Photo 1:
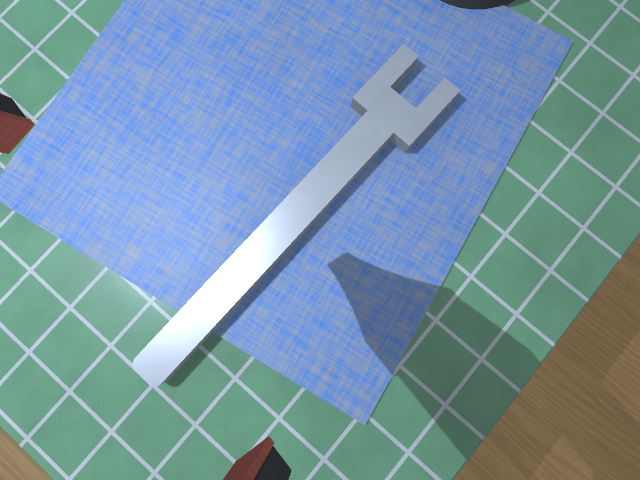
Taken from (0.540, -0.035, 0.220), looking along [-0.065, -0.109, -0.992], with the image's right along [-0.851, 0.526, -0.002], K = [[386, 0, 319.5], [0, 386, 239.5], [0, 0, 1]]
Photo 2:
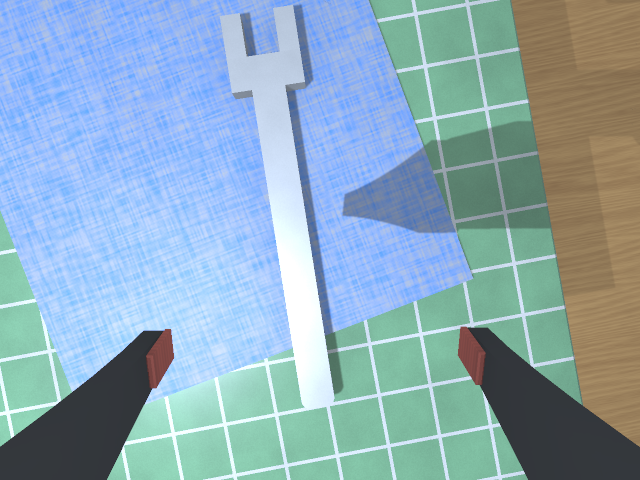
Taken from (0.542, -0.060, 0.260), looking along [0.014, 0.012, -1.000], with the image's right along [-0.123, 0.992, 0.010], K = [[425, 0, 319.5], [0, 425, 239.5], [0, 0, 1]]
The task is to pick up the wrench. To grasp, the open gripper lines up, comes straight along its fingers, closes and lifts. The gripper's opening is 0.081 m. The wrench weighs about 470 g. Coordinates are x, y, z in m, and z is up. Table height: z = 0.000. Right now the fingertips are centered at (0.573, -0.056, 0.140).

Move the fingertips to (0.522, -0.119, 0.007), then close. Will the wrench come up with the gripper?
No.

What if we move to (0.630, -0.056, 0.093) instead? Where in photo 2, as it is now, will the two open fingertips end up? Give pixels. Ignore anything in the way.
(195, 455) and (400, 453)

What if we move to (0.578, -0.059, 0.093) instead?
(205, 323) and (410, 322)
